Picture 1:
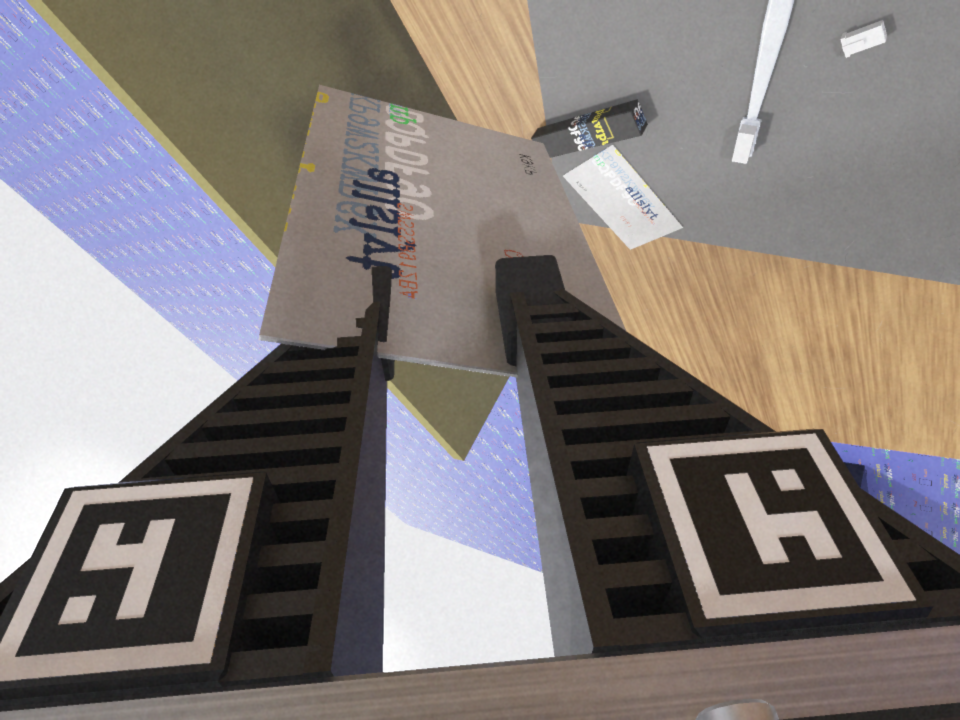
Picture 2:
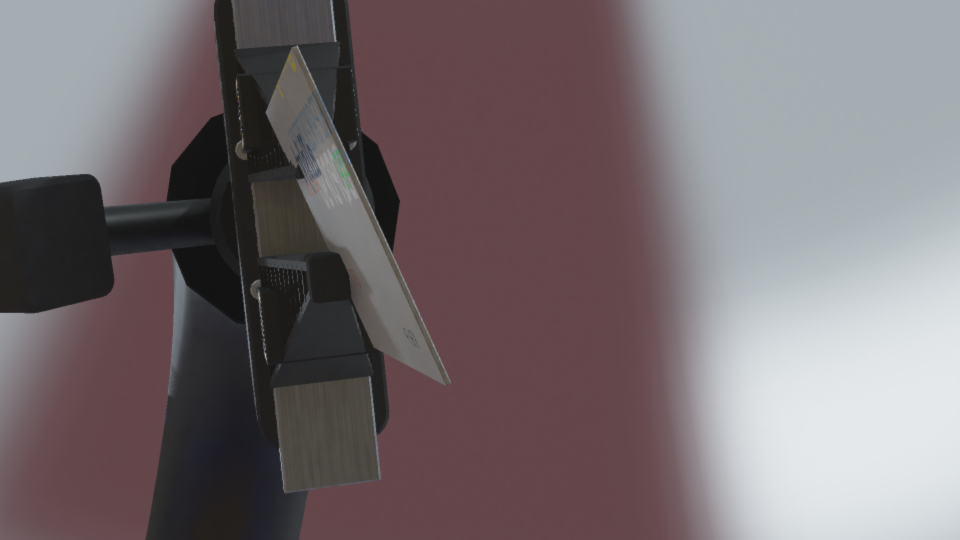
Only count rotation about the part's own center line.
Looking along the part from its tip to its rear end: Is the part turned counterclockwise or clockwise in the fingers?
counterclockwise
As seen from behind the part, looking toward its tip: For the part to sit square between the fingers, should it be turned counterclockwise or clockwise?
counterclockwise
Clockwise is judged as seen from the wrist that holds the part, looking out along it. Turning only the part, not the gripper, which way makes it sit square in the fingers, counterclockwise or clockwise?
counterclockwise
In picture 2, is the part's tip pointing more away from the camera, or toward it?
toward
